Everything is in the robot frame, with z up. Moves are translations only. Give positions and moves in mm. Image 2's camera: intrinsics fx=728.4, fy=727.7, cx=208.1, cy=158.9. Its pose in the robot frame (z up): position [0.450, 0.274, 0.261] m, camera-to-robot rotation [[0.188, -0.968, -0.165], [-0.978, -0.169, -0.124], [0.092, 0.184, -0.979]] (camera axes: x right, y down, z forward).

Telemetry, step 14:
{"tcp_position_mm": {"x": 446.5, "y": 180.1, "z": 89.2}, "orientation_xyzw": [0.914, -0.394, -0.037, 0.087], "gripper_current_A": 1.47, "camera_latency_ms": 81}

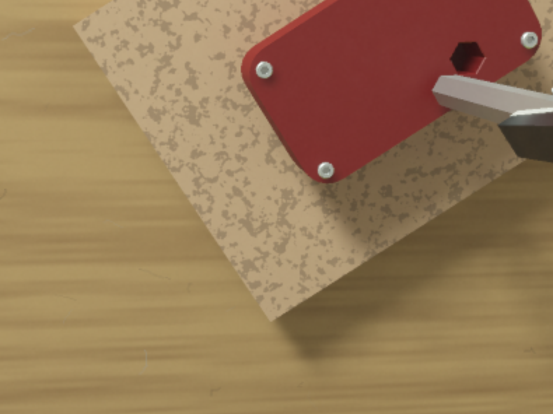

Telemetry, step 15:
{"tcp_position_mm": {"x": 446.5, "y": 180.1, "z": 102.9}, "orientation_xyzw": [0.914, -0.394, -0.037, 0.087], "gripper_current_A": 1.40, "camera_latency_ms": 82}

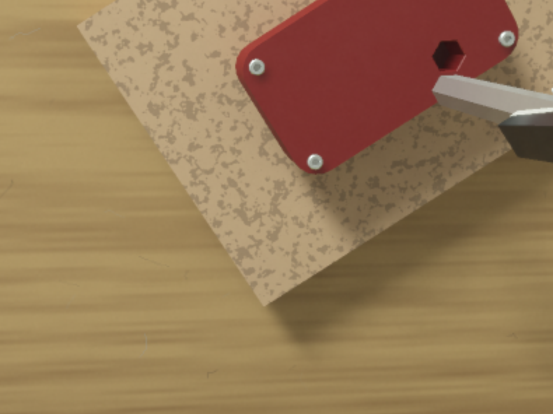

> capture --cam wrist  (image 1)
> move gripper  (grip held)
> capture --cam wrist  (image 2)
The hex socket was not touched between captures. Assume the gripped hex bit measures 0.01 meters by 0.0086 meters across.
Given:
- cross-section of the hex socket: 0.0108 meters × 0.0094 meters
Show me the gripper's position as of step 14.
{"x": 446.5, "y": 180.1, "z": 89.2}
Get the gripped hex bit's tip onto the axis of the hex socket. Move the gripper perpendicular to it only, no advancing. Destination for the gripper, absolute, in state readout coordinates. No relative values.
{"x": 456.8, "y": 174.6, "z": 102.9}
